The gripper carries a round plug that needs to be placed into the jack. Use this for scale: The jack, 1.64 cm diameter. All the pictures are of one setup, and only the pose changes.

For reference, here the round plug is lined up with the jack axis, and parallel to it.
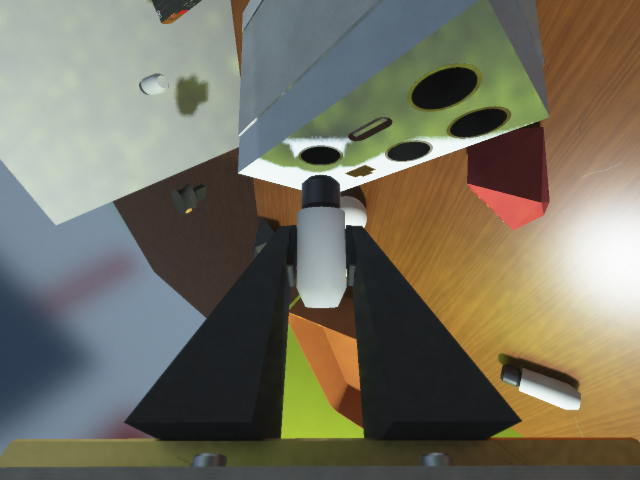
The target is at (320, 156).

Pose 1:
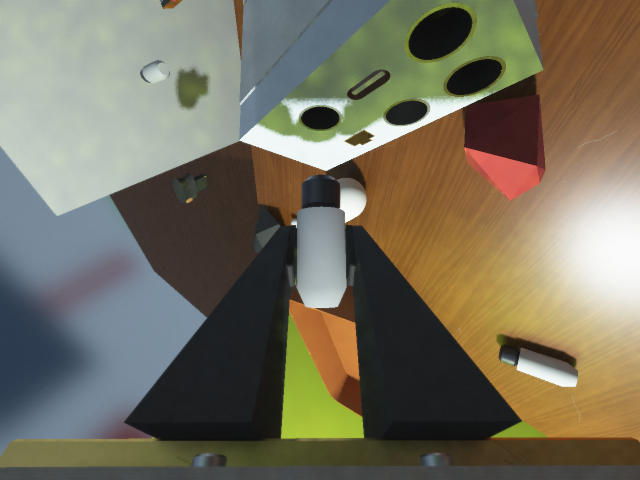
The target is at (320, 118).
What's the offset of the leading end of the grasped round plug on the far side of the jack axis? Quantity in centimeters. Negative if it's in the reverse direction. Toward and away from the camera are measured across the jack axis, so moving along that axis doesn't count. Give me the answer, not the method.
0.0

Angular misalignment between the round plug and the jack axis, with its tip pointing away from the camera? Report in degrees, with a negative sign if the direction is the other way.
0
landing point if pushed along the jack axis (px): (320, 119)

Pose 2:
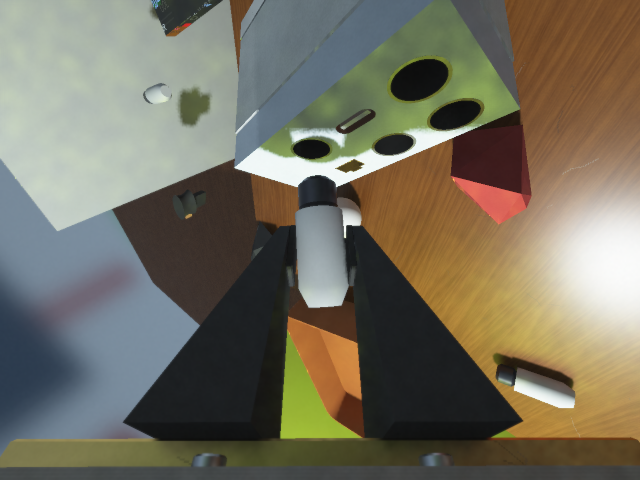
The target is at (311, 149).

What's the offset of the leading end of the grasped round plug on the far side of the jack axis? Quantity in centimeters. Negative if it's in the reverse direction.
-0.4

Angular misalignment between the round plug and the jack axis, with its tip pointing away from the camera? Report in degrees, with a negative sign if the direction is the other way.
0
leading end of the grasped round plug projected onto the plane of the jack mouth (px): (316, 144)

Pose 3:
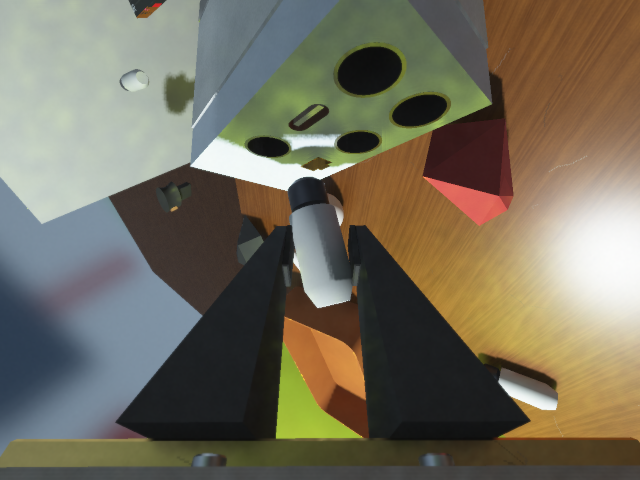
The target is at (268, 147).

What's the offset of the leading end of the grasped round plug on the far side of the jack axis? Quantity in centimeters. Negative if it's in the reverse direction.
0.5

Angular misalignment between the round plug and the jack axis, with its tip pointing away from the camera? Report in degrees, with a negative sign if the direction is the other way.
8
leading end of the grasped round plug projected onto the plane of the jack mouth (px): (304, 155)

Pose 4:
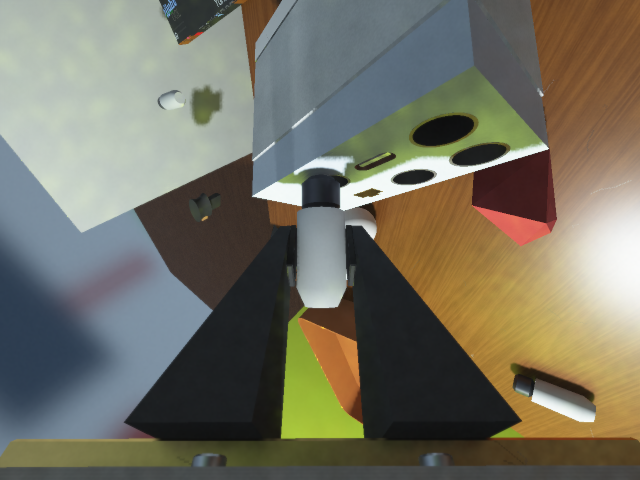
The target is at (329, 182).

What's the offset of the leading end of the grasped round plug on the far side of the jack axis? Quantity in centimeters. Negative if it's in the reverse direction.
-0.8

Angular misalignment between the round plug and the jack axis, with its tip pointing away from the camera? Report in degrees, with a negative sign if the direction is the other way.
0
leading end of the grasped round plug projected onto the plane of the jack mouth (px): (320, 175)

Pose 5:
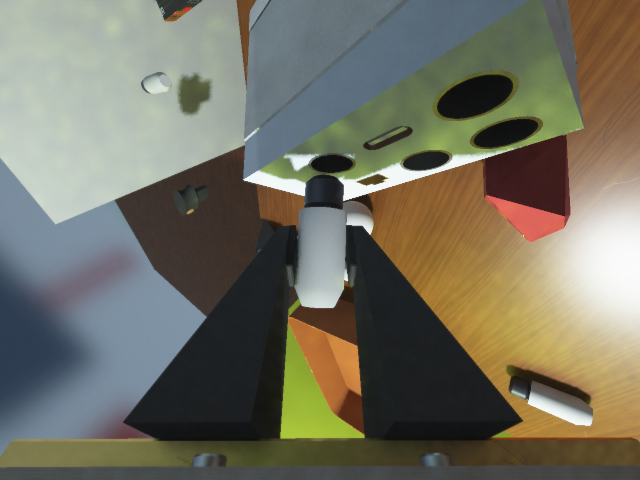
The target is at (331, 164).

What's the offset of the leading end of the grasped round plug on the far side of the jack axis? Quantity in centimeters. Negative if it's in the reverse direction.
0.5

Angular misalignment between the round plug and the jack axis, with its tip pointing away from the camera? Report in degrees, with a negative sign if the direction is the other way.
0
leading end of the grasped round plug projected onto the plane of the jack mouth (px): (325, 170)

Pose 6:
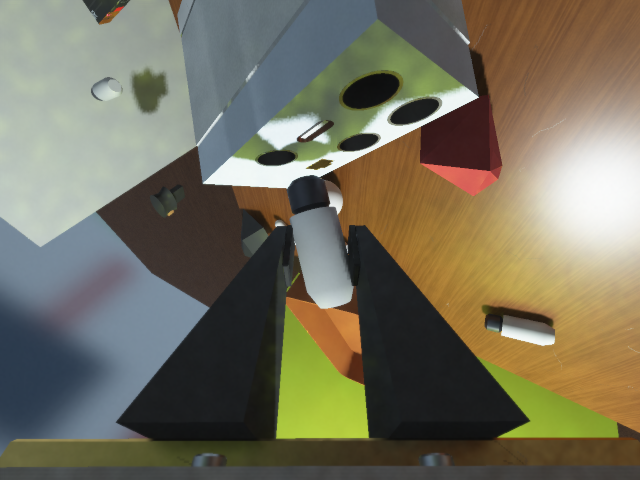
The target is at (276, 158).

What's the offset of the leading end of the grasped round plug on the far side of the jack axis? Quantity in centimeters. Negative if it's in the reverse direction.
-0.8

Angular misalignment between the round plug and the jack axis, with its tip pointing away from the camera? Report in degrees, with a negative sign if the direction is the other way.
1
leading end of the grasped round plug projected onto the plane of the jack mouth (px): (299, 148)

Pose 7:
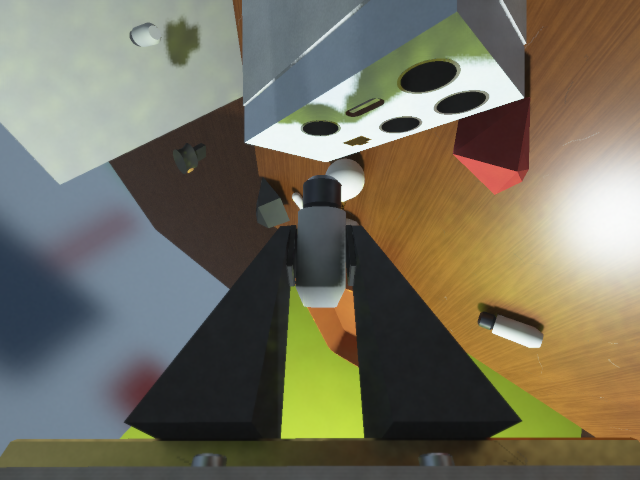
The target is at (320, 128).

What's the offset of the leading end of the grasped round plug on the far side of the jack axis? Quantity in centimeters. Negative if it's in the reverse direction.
-1.2

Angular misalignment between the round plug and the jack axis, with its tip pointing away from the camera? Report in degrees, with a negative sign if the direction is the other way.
10
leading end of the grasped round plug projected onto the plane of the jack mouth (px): (322, 116)
